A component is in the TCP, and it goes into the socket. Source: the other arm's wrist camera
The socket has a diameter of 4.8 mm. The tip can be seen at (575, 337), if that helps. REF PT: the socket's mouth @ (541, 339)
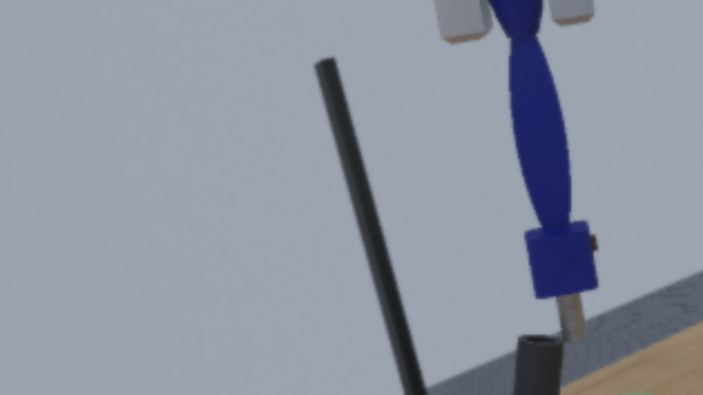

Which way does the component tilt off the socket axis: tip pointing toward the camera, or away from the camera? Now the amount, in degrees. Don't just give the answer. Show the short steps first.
If it were straight, the component would be seen about 78° from end-on
It's seen about 69° from end-on
Its tail end leans 78 - 69 = 9° toward the camera, so its tip points away from the camera
Answer: 9° away
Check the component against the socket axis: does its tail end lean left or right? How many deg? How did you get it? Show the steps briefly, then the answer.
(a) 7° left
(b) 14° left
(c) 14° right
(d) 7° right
Tip at (575, 337)
50 mm back along its center line: (525, 45)
If it were straight, that would be at (600, 43)
The difference has a component of 74.0 px left
At about 6.0 px/mm, that's 74.0 / 6.0 = 12.3 mm
Its tail end leans asin(12.3 / 50) = 14° that way, so its tip points right
Answer: b
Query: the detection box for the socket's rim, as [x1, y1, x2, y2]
[526, 336, 555, 342]
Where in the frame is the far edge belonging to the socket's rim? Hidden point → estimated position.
(541, 336)
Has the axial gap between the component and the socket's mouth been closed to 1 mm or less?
yes
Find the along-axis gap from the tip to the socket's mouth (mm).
0.7
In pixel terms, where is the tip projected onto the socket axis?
(541, 335)
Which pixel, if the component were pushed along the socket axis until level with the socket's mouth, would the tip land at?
(574, 342)
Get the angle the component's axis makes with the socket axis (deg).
17
